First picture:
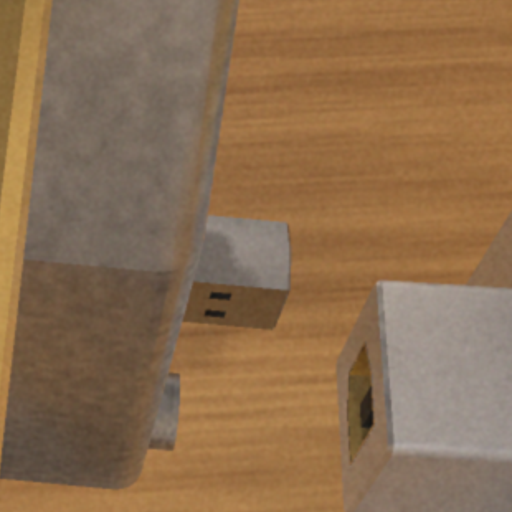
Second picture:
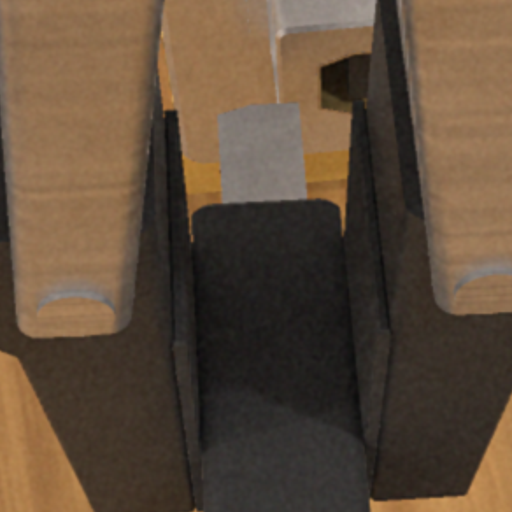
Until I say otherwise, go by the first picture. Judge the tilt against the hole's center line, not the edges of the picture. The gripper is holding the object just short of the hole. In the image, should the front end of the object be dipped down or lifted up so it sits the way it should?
up
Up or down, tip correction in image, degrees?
Up 2°
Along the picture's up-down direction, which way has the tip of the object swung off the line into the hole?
Downward
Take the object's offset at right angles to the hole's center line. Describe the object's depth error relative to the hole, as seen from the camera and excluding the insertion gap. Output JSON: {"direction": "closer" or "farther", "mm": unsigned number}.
{"direction": "farther", "mm": 1.9}
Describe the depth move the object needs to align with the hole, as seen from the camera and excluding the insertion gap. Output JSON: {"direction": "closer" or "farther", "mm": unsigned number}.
{"direction": "closer", "mm": 1.9}
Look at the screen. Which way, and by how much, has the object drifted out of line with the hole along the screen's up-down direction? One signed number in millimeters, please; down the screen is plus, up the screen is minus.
-10.7 mm
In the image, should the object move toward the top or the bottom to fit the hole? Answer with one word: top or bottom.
bottom
